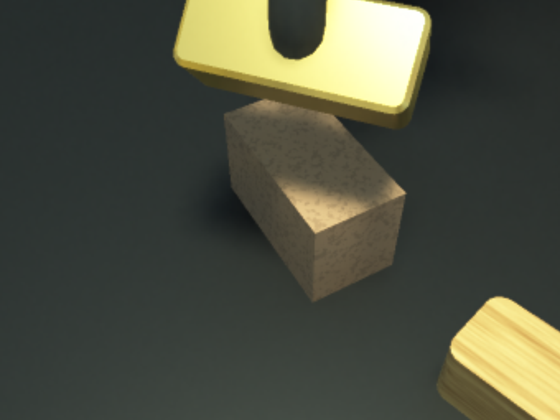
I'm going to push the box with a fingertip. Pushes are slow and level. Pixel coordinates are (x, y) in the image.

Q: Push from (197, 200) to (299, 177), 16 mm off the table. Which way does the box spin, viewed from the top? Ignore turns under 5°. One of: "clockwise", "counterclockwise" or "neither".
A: clockwise
